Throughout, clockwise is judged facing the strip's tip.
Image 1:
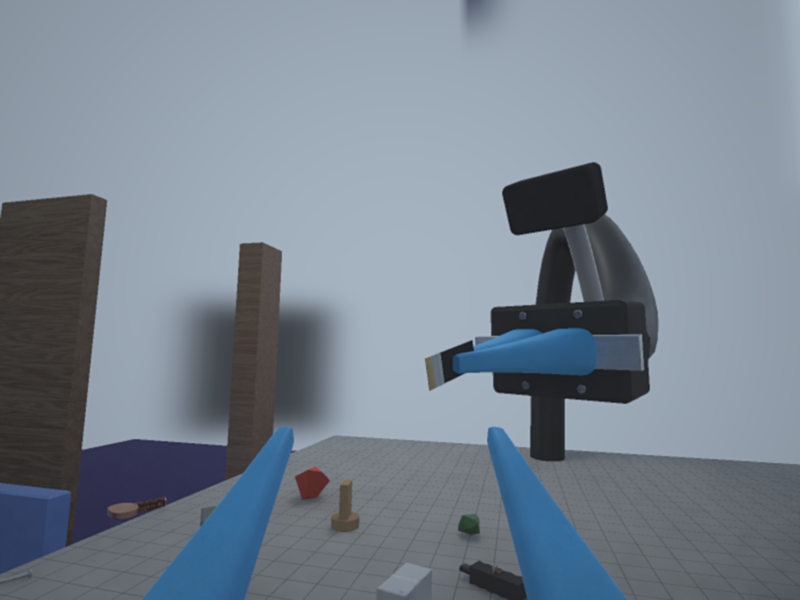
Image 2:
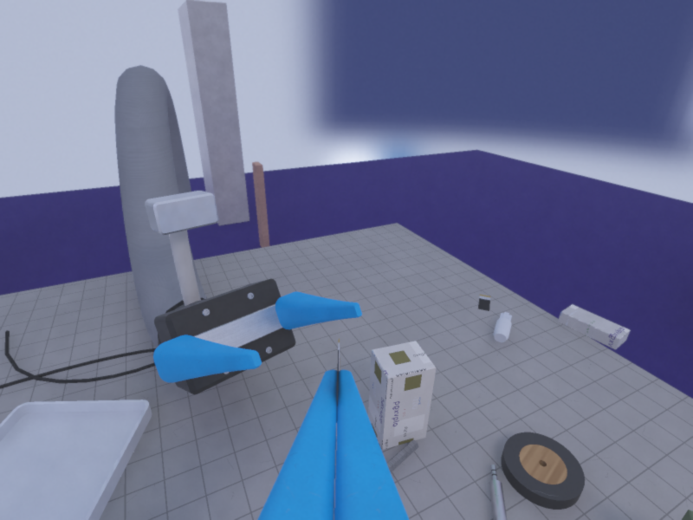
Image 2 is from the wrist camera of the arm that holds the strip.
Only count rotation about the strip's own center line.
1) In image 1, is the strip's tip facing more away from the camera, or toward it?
toward
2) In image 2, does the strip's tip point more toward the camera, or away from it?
away
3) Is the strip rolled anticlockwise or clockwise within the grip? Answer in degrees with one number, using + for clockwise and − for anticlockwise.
0.0
